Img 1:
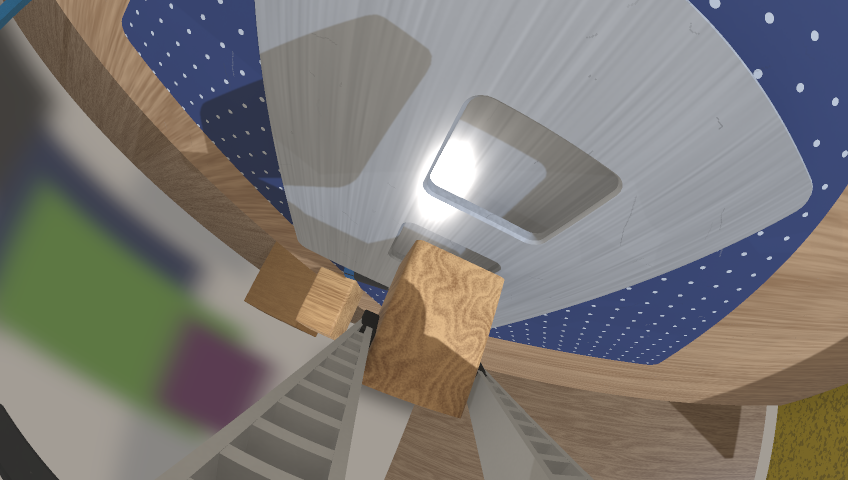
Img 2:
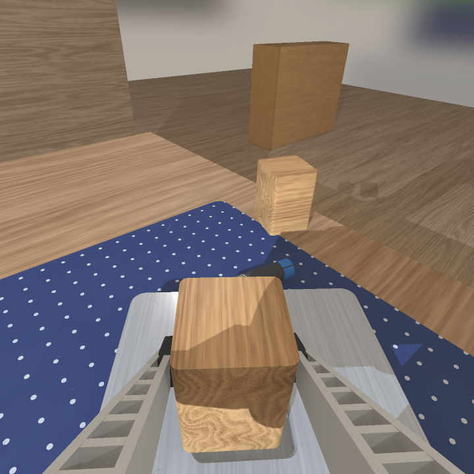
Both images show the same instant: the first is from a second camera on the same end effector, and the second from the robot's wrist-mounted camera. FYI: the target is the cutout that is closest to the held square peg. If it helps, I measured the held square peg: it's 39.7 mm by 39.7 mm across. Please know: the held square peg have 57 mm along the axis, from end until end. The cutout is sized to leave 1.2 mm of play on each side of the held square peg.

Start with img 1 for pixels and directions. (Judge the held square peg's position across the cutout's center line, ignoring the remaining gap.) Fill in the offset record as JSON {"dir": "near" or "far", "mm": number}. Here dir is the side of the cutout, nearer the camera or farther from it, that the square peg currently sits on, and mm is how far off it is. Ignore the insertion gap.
{"dir": "far", "mm": 1.3}

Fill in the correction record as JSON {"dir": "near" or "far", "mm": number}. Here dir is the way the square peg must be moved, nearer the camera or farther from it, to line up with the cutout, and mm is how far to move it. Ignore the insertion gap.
{"dir": "near", "mm": 1.3}

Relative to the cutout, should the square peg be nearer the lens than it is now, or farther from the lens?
Nearer

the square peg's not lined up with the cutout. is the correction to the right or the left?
to the left

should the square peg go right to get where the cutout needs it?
no
